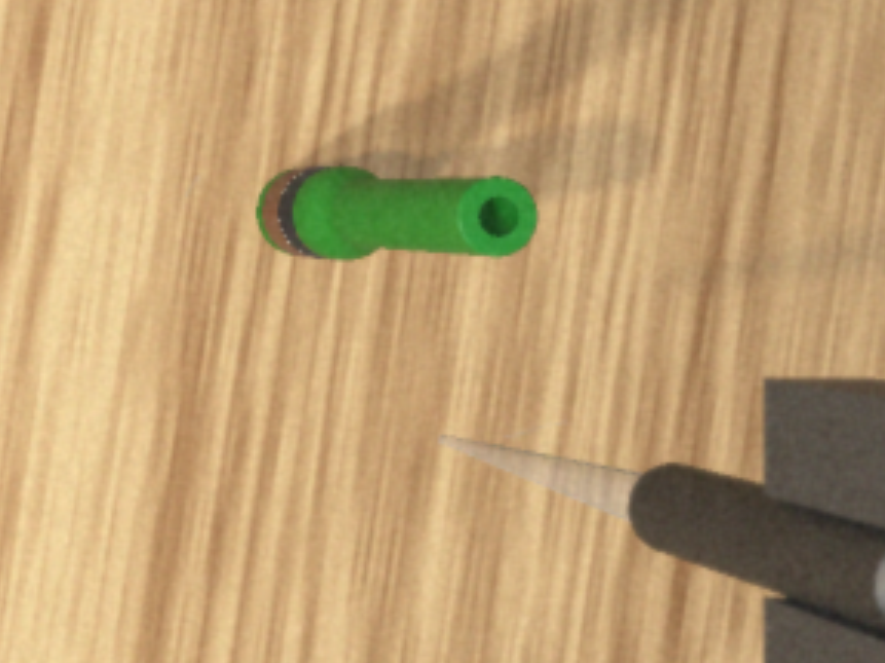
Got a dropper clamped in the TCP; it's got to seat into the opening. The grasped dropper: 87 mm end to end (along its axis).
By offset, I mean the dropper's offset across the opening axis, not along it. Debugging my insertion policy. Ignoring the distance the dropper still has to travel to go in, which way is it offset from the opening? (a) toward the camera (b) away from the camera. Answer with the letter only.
a
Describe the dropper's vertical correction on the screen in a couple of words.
Move it up
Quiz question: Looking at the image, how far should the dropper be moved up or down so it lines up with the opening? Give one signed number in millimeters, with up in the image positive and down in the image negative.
+32 mm
